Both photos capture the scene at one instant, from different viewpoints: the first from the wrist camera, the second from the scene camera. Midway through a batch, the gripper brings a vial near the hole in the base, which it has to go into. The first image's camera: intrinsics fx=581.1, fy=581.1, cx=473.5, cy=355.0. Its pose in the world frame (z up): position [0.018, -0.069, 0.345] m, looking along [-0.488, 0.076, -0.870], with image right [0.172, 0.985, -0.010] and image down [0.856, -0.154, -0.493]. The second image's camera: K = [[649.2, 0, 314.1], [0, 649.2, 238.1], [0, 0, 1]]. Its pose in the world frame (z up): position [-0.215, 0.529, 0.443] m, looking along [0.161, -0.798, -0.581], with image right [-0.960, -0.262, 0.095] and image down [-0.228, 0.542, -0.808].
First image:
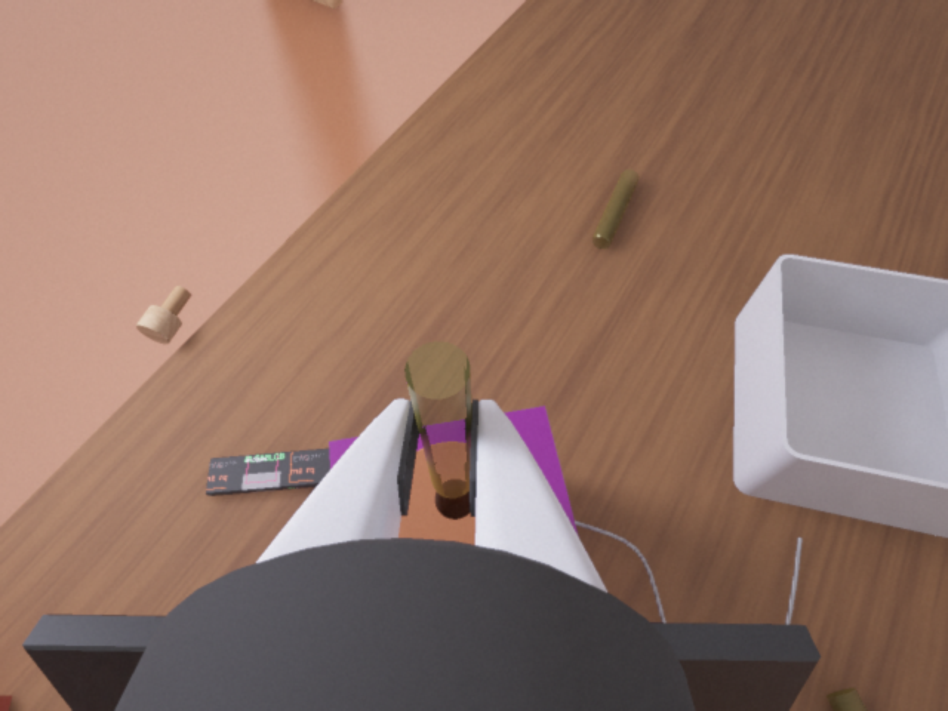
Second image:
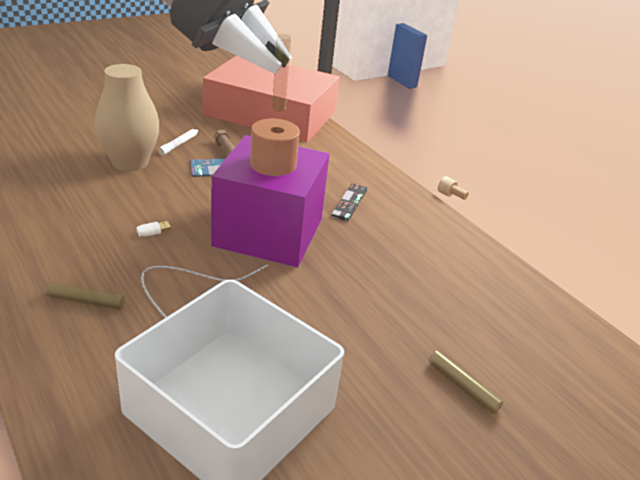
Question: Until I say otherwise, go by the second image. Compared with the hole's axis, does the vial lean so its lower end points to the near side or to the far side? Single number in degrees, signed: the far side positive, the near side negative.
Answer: 0
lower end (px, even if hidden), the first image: (452, 477)
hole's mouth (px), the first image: (455, 498)
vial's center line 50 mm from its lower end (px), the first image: (444, 416)
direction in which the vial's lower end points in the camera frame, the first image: [0.01, 0.49, 0.87]
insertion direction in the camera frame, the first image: [0.01, 0.49, 0.87]
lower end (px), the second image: (278, 108)
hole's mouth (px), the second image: (277, 130)
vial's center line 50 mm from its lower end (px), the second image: (282, 61)
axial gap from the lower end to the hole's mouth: 24.4 mm
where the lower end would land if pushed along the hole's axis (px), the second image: (277, 130)
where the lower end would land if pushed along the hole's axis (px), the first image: (455, 498)
